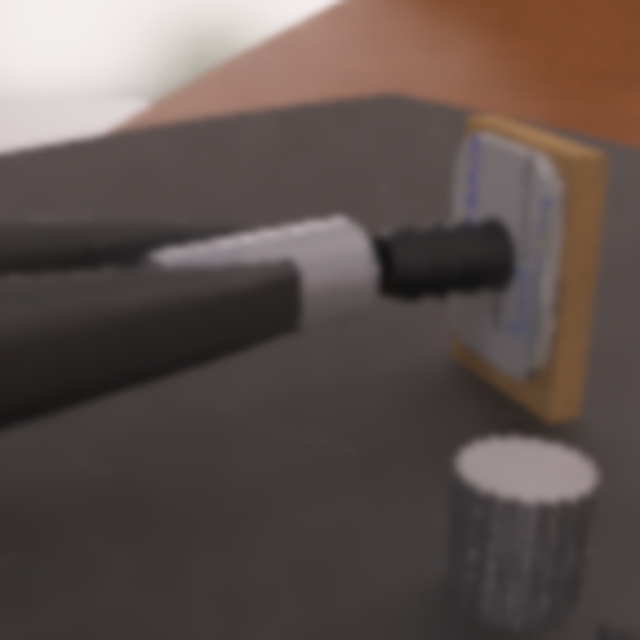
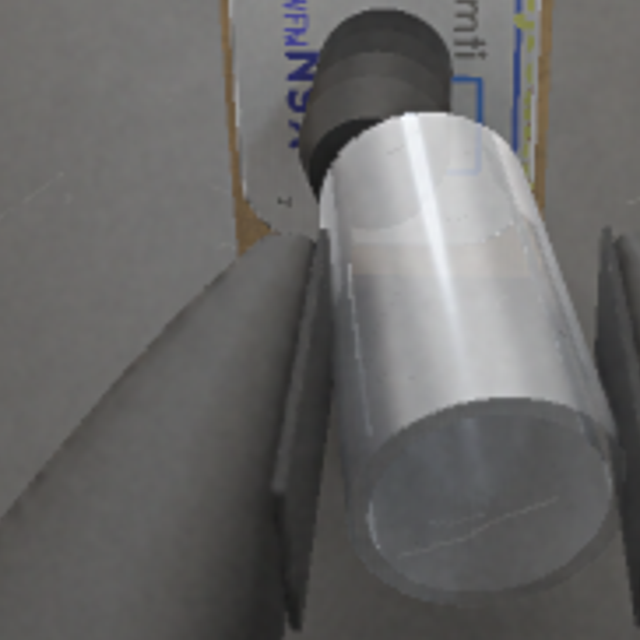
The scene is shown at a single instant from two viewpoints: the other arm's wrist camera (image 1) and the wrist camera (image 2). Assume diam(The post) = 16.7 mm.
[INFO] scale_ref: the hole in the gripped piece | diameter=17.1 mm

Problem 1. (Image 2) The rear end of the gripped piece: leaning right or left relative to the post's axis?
Right

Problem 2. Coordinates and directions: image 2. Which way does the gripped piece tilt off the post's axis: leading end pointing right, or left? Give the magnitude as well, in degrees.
7.8° left

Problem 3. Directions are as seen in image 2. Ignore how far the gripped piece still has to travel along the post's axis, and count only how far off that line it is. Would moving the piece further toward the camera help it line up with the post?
No
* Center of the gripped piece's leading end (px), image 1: [349, 269]
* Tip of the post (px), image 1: [381, 266]
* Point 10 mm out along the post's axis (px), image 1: [337, 270]
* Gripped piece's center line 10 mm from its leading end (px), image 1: [306, 277]
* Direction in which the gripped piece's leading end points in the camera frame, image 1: [0.86, -0.29, 0.42]
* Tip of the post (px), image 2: [371, 175]
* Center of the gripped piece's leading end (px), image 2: [424, 205]
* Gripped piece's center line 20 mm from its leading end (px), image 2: [450, 327]
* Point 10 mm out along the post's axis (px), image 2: [364, 222]
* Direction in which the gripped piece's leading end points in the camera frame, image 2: [-0.15, -0.49, 0.86]
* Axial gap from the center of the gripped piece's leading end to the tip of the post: 10.3 mm
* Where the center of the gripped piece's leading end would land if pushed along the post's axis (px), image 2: [426, 157]
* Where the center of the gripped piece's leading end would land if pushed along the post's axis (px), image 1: [395, 264]
